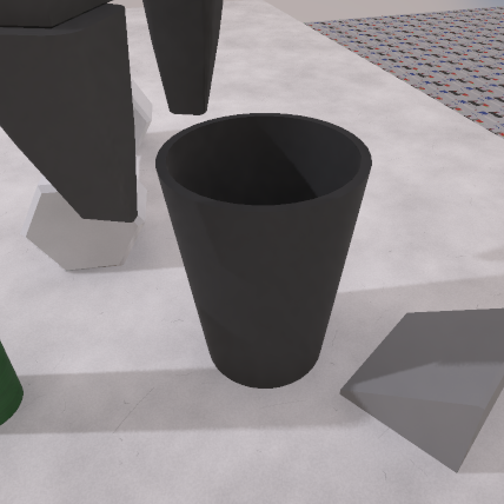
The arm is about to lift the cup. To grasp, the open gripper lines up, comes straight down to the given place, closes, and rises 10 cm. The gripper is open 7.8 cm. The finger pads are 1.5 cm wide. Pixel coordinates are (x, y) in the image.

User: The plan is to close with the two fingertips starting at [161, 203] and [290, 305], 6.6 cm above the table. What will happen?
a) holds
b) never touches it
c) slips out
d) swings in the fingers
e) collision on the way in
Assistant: a
